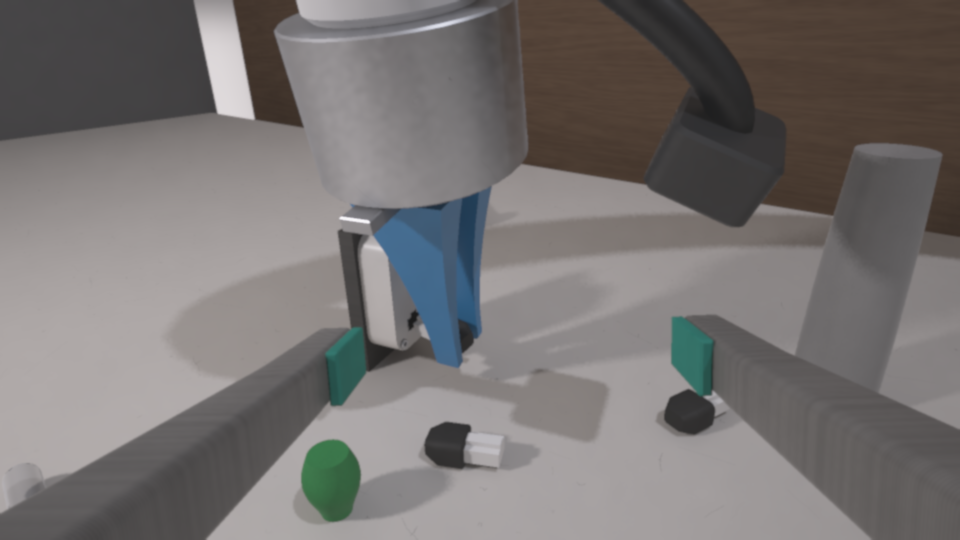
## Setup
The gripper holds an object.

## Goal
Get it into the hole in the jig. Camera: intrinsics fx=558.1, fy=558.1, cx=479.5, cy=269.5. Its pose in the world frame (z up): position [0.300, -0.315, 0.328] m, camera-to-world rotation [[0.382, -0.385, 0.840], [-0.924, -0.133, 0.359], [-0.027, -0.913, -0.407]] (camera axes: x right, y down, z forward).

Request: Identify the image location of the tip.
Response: [422, 322]
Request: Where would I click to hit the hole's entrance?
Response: [414, 320]
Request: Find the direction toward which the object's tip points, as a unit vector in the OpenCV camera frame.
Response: [-0.76, -0.27, 0.60]
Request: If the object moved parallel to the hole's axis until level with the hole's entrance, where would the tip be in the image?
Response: [414, 320]
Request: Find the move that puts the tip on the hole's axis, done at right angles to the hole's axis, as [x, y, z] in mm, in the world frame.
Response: [0.0, 0.0, 0.0]
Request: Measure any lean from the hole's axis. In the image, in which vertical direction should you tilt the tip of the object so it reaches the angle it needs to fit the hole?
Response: Down
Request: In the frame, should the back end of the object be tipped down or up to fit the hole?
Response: up
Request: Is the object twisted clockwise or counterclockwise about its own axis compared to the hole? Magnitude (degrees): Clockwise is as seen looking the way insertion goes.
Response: Counterclockwise, 12.4 degrees
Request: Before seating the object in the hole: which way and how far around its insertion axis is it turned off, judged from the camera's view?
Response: counterclockwise 12.4°
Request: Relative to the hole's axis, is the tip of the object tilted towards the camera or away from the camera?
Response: Away
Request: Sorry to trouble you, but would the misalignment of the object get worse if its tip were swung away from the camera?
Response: Yes
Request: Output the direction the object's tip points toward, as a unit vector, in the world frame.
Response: [0.32, 0.95, 0.02]
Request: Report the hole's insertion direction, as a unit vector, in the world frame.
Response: [0.05, 1.00, 0.00]
